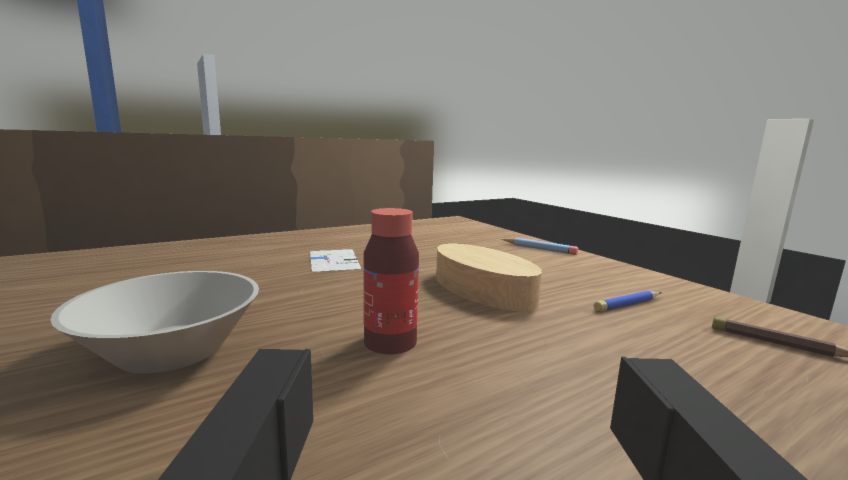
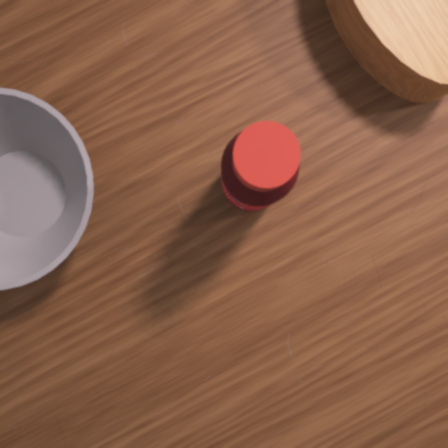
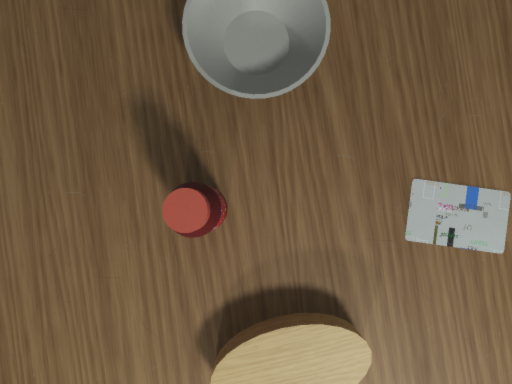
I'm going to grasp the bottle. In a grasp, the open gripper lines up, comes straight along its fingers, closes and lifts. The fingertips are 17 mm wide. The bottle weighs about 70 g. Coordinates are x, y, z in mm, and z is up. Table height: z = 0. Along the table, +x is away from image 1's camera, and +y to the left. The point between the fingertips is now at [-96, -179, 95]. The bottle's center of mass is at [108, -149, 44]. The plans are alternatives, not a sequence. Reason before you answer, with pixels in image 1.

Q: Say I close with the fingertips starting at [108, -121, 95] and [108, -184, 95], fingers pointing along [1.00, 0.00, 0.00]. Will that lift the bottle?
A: Open fingertips: [351, 212] and [443, 214]
Their height above the table: 95 mm
Way in: clear.
The fingers overlap it by 15 mm from their tips.
Width at the pads: 27 mm
Once gripped, the pads press on it head-on.
Weight: about 70 g
Center of mass: [391, 285]
The pads can hold that.
Answer: Yes.

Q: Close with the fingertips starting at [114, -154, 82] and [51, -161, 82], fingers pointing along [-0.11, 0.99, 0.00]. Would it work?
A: Open fingertips: [399, 230] and [405, 255]
Their height above the table: 82 mm
Way in: a finger hits the bottle at [412, 241].
Answer: No
